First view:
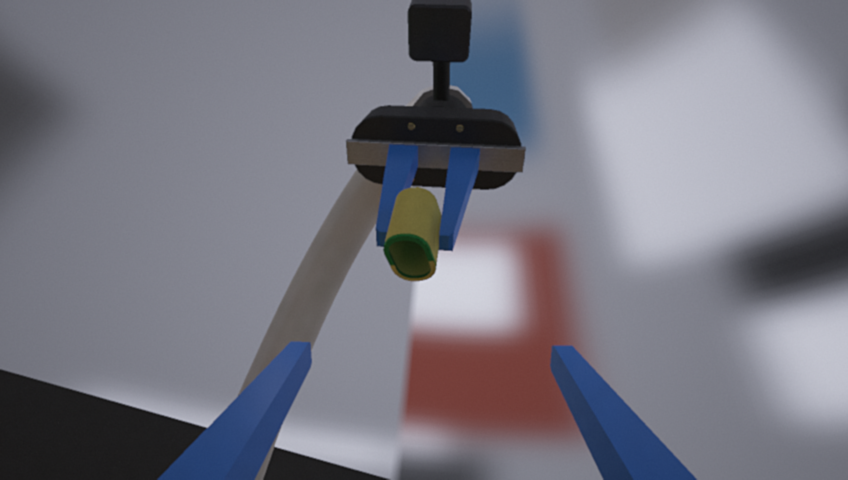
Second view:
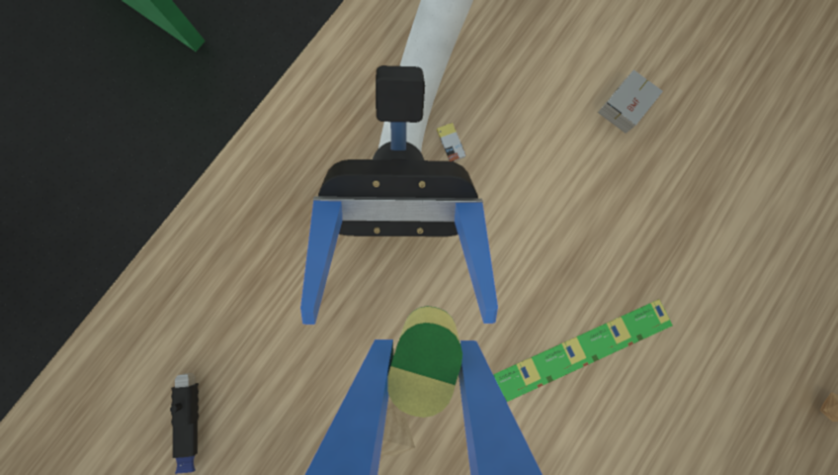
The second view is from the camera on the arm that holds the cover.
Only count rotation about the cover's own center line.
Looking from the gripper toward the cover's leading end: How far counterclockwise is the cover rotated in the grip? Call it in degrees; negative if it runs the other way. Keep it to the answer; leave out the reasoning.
-15

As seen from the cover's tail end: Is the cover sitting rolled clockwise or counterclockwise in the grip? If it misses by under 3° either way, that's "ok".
clockwise

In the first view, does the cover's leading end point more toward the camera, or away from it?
toward

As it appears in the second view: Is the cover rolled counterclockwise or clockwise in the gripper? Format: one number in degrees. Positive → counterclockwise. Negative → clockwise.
-15

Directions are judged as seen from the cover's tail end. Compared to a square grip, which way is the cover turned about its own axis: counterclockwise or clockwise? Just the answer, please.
clockwise
